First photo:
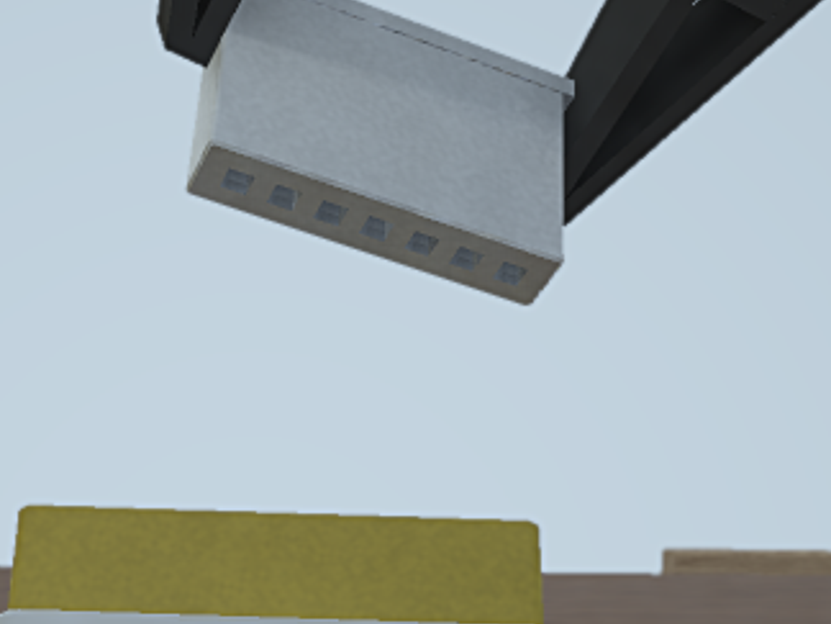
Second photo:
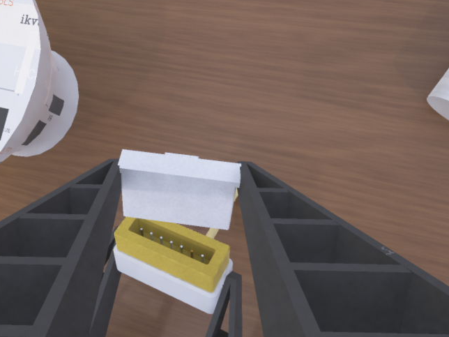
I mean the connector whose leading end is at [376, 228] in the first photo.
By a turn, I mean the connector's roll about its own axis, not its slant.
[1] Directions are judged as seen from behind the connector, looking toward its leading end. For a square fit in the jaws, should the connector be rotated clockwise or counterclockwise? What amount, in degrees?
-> counterclockwise, 6.8°
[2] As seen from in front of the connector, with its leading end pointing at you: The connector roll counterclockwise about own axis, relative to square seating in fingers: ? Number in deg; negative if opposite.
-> 6.8
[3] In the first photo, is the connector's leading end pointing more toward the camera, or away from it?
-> toward
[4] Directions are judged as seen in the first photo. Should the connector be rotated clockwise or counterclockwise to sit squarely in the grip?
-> clockwise
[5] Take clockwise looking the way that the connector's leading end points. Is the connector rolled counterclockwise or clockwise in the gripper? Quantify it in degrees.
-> clockwise, 6.8°
